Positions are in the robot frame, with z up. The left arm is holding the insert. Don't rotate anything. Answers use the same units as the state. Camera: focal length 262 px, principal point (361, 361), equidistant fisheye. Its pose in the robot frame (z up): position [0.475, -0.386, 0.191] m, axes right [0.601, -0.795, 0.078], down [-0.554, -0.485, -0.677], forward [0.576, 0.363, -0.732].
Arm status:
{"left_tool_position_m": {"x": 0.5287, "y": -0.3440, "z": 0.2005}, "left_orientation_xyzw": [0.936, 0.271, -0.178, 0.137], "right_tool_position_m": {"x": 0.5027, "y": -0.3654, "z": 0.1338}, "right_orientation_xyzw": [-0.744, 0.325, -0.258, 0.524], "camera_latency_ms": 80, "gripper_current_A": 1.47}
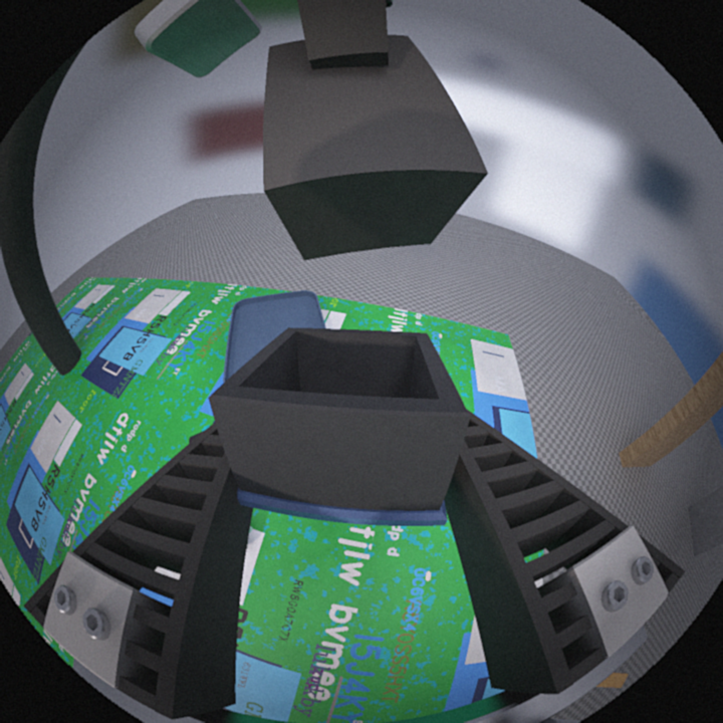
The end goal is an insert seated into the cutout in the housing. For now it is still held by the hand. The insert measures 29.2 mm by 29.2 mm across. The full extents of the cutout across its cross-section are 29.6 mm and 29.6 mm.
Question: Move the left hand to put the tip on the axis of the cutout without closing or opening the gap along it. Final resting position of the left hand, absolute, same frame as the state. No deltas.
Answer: {"x": 0.5259, "y": -0.3405, "z": 0.2003}

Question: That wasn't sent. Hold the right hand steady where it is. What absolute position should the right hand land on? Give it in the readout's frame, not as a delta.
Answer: {"x": 0.5027, "y": -0.3654, "z": 0.1338}
